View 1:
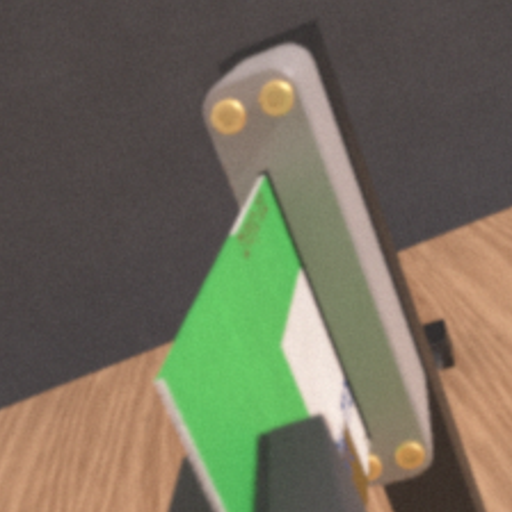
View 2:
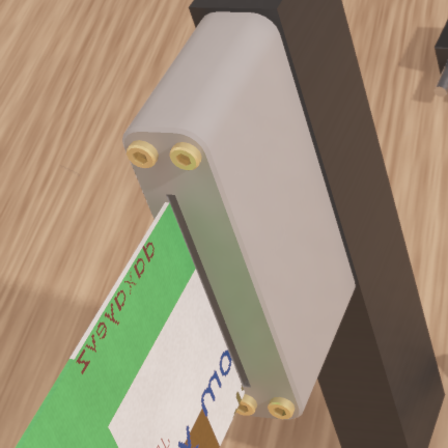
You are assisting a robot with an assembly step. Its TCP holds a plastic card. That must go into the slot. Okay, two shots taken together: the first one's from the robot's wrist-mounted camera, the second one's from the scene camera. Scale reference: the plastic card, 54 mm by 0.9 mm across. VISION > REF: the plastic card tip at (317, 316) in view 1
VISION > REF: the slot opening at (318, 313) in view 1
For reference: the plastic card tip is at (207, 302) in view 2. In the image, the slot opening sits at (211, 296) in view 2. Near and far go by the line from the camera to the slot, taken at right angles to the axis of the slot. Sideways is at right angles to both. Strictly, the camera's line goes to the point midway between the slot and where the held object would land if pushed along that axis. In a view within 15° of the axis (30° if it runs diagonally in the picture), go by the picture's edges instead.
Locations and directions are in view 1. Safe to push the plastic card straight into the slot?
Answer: Yes. It's lined up and straight, so push it straight in.
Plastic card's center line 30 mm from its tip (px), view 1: (306, 385)
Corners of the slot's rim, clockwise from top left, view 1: (258, 175), (268, 171), (371, 437), (362, 440)
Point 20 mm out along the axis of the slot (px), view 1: (311, 356)
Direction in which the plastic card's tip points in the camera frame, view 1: [0.09, -0.42, 0.90]
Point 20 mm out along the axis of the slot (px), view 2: (168, 377)
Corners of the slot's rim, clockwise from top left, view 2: (166, 196), (175, 196), (250, 386), (242, 385)
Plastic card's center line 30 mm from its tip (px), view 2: (141, 428)
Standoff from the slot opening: 0.15 cm
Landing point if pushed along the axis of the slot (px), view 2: (210, 296)
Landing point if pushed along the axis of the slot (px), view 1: (317, 314)
